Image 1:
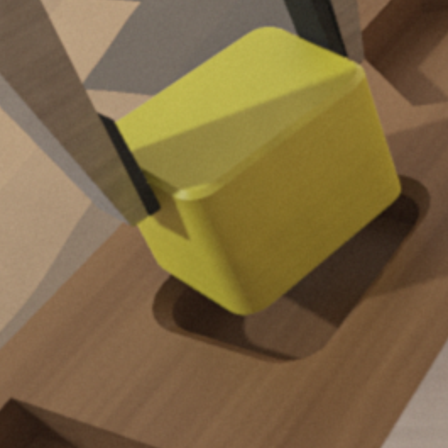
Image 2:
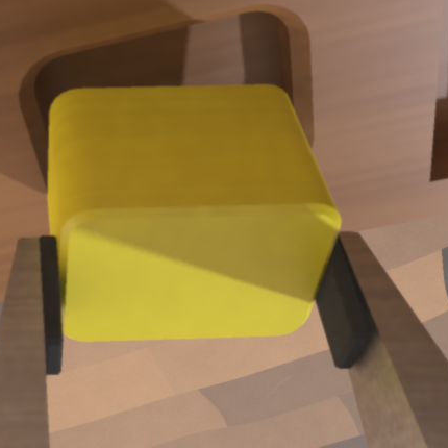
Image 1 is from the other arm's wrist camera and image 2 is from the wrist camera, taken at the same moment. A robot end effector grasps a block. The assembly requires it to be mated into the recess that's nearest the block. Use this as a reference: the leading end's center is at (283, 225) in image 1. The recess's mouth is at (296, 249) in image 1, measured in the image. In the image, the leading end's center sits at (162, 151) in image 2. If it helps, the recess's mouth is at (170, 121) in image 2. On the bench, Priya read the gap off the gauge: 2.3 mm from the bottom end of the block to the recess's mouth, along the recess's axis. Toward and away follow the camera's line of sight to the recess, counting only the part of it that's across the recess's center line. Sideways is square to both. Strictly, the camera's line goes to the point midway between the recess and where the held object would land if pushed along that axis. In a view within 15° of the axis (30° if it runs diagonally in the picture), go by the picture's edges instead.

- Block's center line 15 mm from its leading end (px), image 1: (250, 147)
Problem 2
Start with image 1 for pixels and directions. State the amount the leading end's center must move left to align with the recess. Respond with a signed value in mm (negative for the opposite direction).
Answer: -1
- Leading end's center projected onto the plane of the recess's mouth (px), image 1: (287, 236)
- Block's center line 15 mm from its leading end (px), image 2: (181, 232)
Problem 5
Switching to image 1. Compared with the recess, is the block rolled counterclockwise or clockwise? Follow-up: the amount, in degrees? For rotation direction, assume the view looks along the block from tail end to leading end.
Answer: 14° clockwise
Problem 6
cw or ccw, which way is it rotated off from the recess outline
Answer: cw
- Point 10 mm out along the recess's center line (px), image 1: (277, 200)
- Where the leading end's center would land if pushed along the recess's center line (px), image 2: (159, 140)
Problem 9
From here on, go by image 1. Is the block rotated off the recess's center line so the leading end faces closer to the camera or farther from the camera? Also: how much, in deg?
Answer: 1° closer
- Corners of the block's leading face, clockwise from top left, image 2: (55, 90), (285, 85), (255, 205), (52, 210)
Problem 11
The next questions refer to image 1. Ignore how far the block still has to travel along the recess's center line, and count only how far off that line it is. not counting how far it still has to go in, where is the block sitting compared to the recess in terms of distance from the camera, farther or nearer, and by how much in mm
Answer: farther, 3 mm
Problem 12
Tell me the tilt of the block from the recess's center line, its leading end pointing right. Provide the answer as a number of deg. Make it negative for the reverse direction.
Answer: 1
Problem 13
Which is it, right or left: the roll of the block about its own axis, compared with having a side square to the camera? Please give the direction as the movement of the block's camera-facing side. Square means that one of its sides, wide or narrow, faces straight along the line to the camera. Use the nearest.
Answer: Right
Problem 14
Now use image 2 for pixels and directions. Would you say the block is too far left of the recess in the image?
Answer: Yes
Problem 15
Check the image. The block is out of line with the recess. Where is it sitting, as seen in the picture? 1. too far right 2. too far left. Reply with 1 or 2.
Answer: 2
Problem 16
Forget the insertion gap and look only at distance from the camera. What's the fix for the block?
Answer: Move it toward the camera.
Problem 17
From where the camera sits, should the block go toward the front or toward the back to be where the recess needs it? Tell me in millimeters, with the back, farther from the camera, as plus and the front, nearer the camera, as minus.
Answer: -3 mm
